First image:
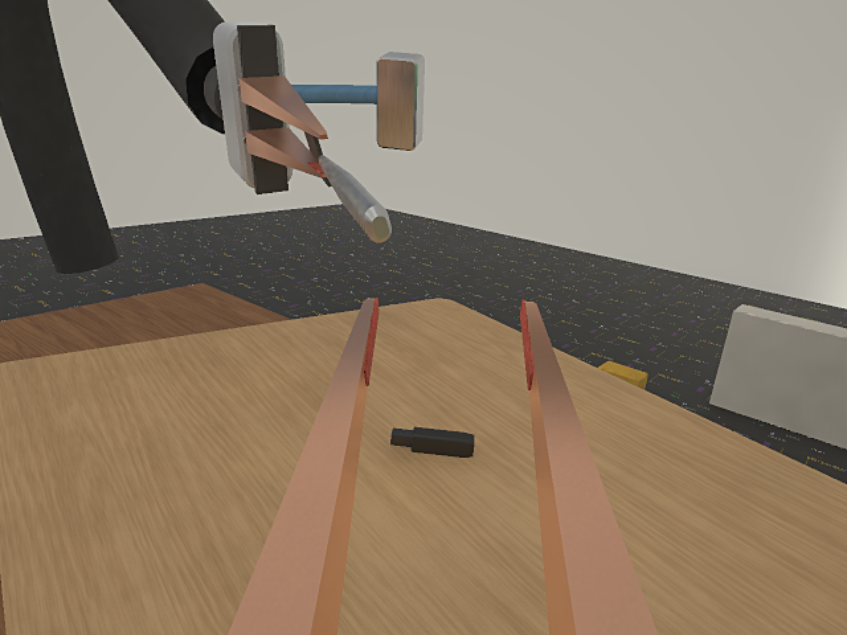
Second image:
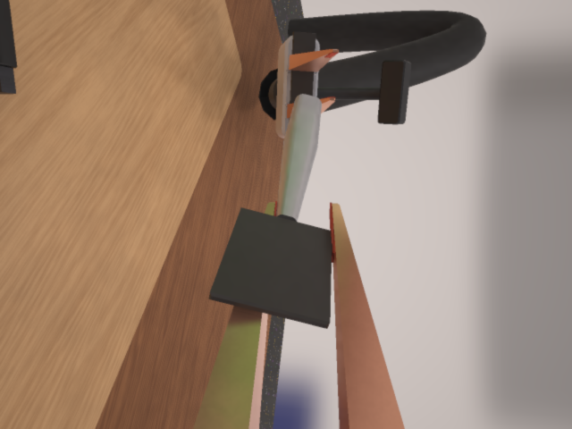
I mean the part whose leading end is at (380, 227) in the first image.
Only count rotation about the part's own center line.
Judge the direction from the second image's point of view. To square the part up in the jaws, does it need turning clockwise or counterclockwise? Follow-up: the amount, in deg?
Counterclockwise, 14 degrees
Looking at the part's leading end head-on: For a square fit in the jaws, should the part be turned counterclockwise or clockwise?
Clockwise
